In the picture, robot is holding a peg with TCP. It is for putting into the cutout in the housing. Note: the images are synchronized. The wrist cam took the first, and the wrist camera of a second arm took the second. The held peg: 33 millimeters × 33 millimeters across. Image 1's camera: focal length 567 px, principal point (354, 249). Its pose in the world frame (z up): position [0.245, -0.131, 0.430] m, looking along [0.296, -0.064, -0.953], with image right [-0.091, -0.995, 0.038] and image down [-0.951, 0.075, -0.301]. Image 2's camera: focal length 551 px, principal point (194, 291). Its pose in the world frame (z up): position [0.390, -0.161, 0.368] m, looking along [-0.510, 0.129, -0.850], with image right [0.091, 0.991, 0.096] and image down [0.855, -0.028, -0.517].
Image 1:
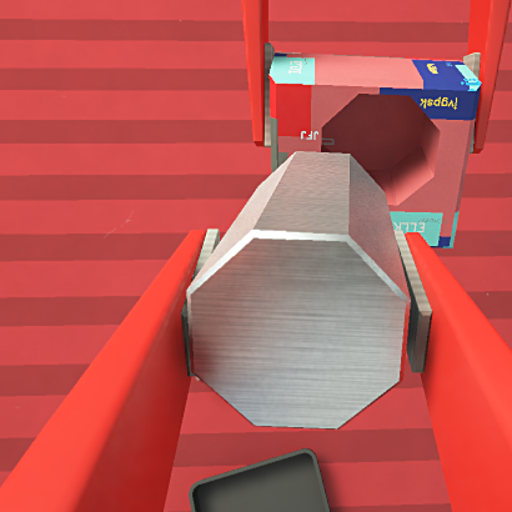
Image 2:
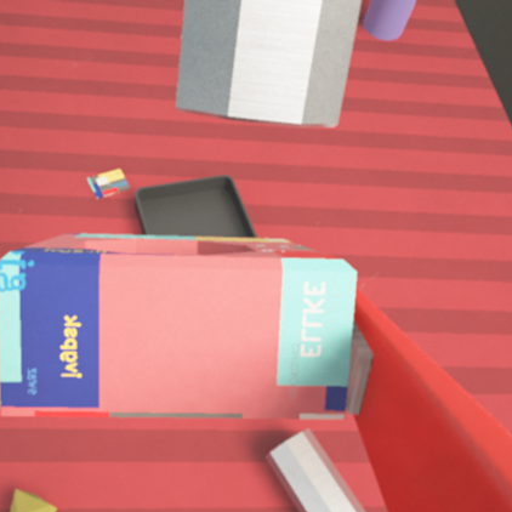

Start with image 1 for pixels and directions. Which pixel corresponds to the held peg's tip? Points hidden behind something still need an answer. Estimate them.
(321, 213)
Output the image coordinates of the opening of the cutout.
(379, 152)
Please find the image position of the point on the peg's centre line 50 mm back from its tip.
(307, 287)
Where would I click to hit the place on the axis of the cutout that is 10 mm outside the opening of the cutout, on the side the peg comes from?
(382, 165)
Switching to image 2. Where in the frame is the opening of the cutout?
(166, 246)
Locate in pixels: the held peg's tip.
(252, 117)
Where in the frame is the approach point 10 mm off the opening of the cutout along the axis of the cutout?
(167, 197)
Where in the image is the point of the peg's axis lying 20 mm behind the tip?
(266, 12)
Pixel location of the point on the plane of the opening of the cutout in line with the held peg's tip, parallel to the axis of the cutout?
(246, 245)
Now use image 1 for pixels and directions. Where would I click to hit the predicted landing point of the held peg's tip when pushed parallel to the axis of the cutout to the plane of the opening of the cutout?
(320, 171)
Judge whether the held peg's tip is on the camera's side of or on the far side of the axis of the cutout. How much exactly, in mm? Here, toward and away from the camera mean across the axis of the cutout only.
Far side, 3.6 mm
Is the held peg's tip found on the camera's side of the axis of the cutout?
No
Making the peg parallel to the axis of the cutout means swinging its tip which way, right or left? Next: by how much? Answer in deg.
Left, 1 degree
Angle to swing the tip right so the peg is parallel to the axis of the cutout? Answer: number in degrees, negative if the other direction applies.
-1
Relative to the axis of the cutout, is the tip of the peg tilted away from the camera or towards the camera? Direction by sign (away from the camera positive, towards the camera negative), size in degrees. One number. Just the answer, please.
+13
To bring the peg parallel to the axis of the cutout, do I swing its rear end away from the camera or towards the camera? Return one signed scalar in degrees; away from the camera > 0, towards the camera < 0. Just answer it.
+13
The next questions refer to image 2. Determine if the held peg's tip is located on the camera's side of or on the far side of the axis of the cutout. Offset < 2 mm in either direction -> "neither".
Far side
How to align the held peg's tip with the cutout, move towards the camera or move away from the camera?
Towards
